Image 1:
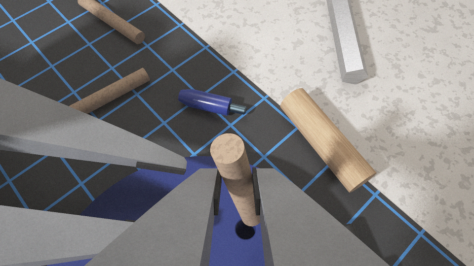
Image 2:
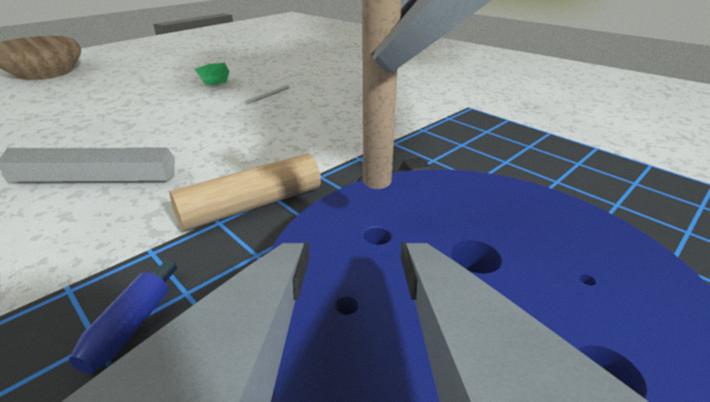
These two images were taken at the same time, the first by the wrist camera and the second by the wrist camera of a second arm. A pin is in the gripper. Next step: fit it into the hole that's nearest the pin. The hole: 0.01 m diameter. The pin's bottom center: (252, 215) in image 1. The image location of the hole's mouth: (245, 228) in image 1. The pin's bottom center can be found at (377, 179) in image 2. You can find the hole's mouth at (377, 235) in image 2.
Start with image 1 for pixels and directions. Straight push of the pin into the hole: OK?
Not yet. Swing the pin's rear end 8.5° right and 2.5° toward the bottom of the picture, pivoting on its bottom. Shift the pin 0.2 cm left and 0.1 cm toward the bottom of the picture. Then guide it straight in.
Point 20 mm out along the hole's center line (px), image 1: (246, 218)
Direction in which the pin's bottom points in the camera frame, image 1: [0.15, 0.50, 0.85]
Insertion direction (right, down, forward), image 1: [0.00, 0.47, 0.88]
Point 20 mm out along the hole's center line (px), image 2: (380, 188)
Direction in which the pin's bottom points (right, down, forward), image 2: [0.02, 0.74, 0.68]
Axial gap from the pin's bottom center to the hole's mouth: 2.2 cm
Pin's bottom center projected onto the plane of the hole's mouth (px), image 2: (374, 231)
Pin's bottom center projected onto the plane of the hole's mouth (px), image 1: (250, 226)
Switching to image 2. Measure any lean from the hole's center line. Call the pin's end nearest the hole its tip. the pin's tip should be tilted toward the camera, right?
yes
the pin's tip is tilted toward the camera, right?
no
